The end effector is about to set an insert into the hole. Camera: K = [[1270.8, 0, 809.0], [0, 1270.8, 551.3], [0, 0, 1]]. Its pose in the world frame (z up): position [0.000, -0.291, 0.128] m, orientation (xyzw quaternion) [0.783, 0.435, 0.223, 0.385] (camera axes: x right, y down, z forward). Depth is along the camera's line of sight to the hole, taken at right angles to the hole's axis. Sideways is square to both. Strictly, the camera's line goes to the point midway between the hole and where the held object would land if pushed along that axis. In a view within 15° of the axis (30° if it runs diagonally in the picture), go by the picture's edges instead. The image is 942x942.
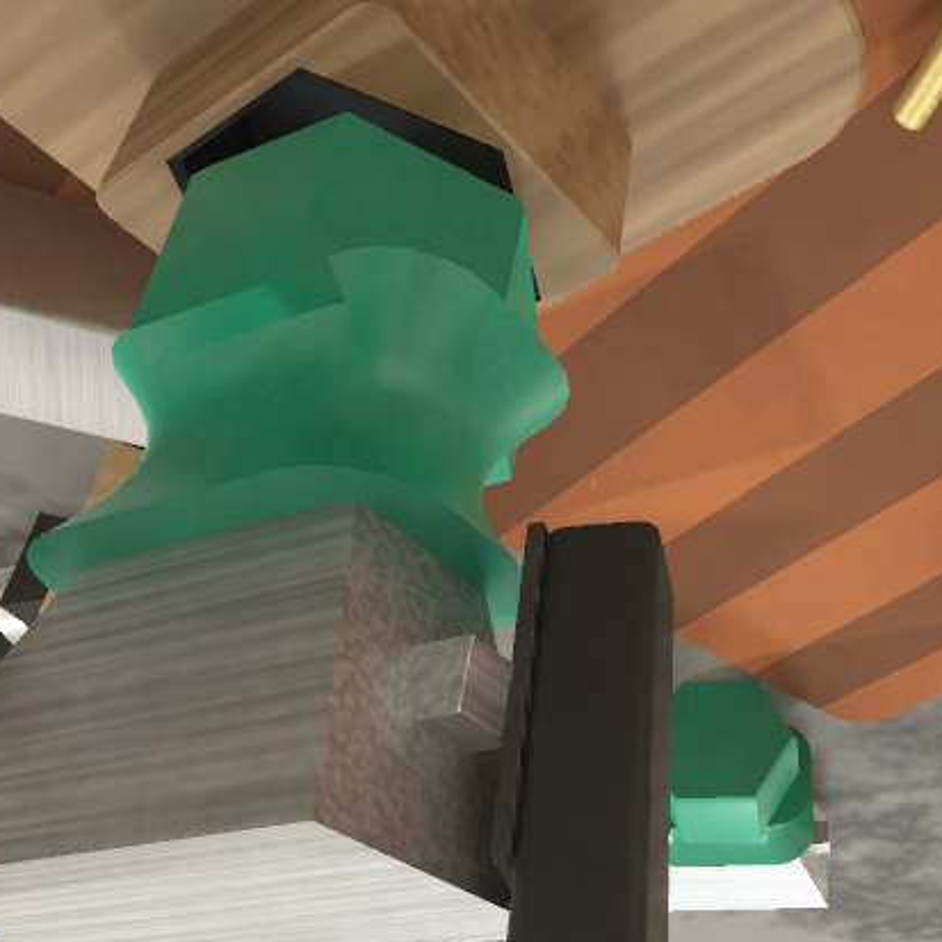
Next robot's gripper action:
Swing the insert's rear end 6° nearer to the camera, pivoting on its tip. Turn it 8° anticlockwise, as seen from its rear end. Move the insert 1.6 mm to the left and 2.0 mm further from the camera. Then guide it straight in.

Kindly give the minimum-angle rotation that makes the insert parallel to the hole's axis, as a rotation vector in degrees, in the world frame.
[-5, -3, 0]

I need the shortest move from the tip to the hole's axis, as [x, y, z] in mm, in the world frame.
[-0.3, -2.5, 0.0]

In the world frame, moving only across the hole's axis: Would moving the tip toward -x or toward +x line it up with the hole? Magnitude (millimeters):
-x, 0.3 mm

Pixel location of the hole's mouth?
[363, 234]

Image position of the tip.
[381, 247]

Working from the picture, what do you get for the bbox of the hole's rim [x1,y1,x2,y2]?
[187, 88, 526, 353]

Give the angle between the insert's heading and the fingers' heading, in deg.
10°

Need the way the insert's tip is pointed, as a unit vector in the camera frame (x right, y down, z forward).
[0.03, -0.85, 0.52]

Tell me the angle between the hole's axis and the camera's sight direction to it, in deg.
42°

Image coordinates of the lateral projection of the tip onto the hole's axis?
[356, 257]

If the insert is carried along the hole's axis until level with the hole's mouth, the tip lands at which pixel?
[387, 224]
